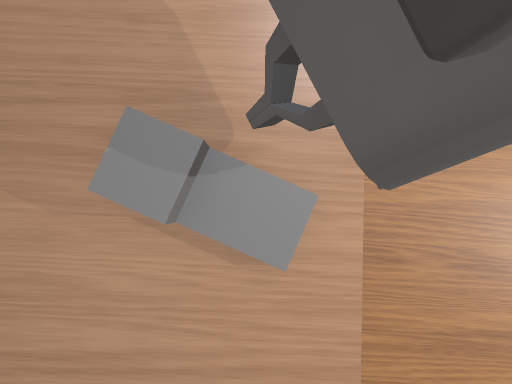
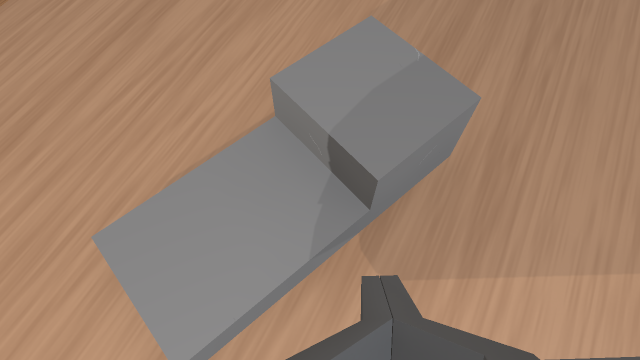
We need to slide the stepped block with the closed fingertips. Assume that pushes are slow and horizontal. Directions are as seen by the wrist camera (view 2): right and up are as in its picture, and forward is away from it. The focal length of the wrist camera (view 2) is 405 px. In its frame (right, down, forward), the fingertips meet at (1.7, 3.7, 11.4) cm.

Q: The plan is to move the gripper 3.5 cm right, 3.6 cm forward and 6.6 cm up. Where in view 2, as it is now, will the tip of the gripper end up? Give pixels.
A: (458, 102)

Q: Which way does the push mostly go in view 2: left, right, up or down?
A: up

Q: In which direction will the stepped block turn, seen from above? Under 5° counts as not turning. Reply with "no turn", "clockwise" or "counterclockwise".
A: counterclockwise
